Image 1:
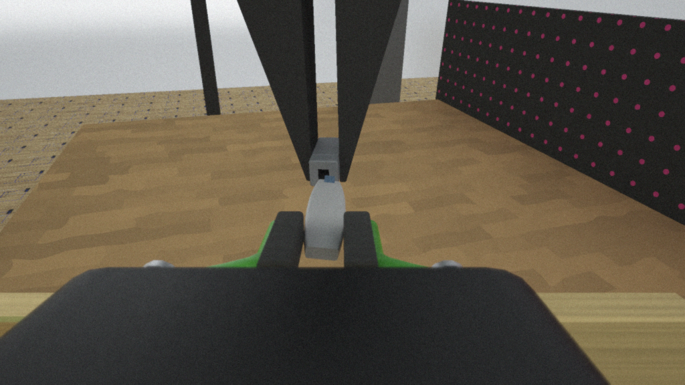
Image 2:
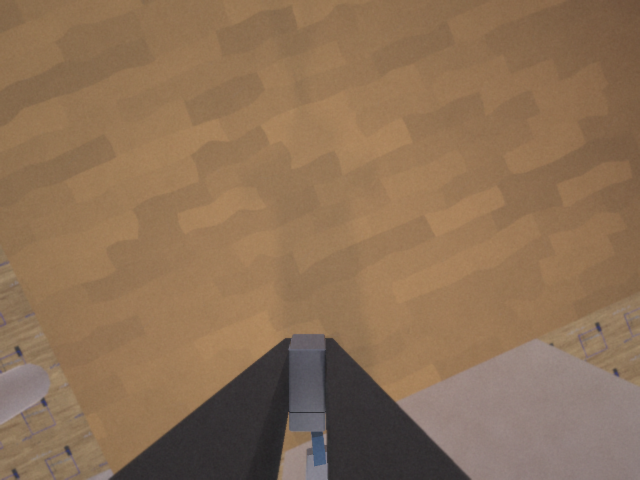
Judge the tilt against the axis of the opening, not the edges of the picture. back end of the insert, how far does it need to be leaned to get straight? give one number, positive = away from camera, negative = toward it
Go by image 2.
+10°
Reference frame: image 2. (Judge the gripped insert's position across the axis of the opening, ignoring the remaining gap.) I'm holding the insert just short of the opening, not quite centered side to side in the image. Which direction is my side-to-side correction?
Leftward.
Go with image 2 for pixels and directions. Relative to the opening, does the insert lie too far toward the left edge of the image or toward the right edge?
It lies too far toward the right edge.
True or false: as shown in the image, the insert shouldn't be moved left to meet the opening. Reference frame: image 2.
False
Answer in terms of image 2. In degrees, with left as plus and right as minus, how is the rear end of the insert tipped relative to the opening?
-5°
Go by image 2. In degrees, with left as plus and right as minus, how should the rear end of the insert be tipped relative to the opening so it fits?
+5°
